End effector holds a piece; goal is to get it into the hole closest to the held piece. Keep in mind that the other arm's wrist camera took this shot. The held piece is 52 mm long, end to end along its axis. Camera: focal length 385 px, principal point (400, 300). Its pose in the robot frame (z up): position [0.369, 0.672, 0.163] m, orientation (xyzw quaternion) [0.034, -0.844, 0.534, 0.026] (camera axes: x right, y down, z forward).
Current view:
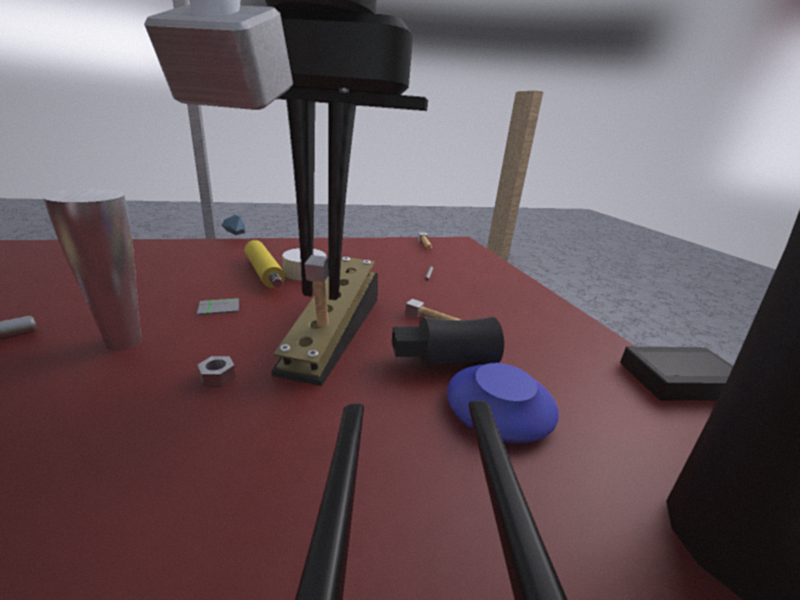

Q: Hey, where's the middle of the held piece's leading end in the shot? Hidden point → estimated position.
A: (323, 324)
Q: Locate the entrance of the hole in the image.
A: (316, 324)
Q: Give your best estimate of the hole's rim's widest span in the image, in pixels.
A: 14 px
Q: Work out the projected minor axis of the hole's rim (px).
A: 8 px
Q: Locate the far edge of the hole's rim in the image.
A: (316, 320)
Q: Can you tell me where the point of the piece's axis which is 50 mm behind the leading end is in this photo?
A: (317, 263)
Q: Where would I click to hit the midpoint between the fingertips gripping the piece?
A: (320, 297)
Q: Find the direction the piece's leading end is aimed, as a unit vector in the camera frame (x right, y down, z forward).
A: [-0.04, 0.81, 0.59]
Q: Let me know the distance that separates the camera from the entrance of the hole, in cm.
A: 28.1 cm
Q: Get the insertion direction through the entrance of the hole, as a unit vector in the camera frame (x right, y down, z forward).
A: [-0.04, 0.81, 0.59]
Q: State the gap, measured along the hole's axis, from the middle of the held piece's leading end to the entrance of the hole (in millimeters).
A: 1.7 mm
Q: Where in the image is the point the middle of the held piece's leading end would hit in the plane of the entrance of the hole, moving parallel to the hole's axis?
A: (323, 325)
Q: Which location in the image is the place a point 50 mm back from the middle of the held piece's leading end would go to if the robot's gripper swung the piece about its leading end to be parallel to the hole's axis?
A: (316, 263)
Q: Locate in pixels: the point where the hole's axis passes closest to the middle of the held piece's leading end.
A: (316, 322)
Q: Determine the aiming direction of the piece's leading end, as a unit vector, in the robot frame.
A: [-0.03, -0.19, -0.98]
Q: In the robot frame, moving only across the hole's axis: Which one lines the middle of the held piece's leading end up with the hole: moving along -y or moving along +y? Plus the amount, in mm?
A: -y, 1.3 mm
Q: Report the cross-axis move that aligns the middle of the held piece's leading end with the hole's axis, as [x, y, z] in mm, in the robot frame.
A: [5.2, -1.3, 0.1]
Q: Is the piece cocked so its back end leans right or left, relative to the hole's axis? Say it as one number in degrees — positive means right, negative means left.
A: +0.2
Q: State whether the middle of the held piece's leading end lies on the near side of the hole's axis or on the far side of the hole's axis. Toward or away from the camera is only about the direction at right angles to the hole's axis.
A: near side
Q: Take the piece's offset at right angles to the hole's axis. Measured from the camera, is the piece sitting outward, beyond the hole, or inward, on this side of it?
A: Inward
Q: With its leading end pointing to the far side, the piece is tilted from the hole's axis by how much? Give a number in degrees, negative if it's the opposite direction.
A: +0.1
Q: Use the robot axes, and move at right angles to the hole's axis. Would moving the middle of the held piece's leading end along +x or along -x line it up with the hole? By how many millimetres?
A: +x, 5.2 mm
